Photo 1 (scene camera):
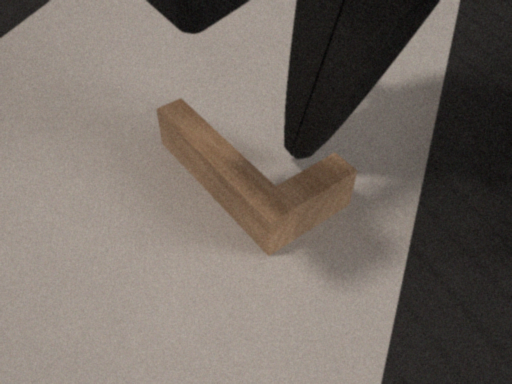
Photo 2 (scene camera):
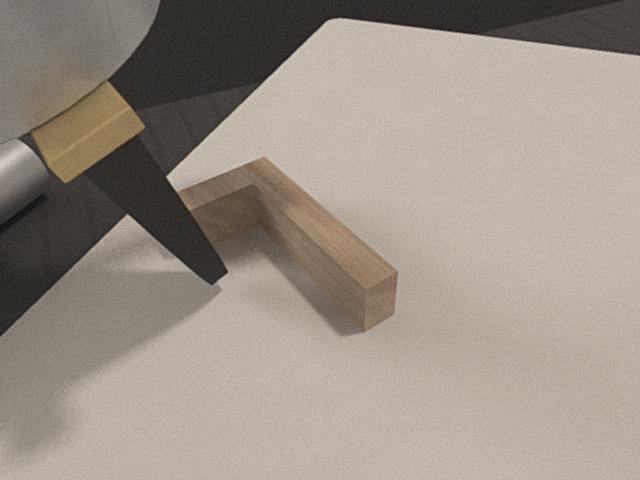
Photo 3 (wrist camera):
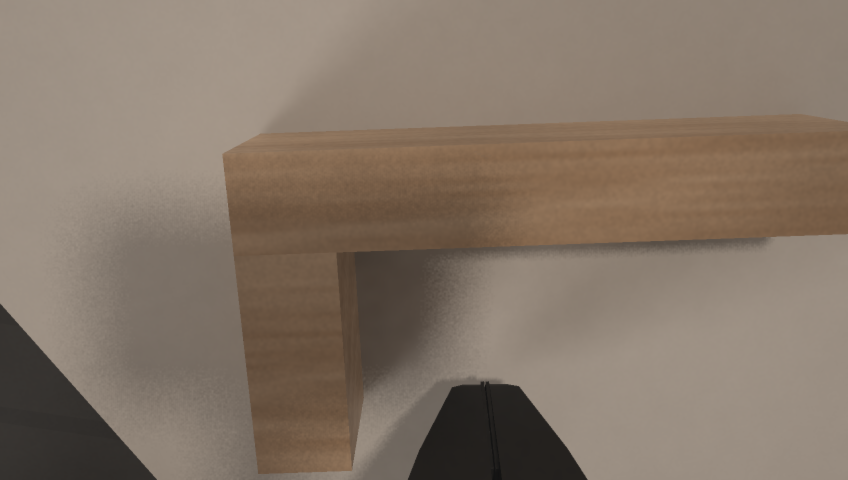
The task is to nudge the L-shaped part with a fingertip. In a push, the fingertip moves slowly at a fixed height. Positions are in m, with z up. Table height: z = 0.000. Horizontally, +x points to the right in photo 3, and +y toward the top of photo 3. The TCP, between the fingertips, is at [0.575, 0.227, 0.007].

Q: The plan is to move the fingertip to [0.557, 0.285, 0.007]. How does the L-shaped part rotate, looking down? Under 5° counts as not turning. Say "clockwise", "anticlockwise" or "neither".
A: clockwise
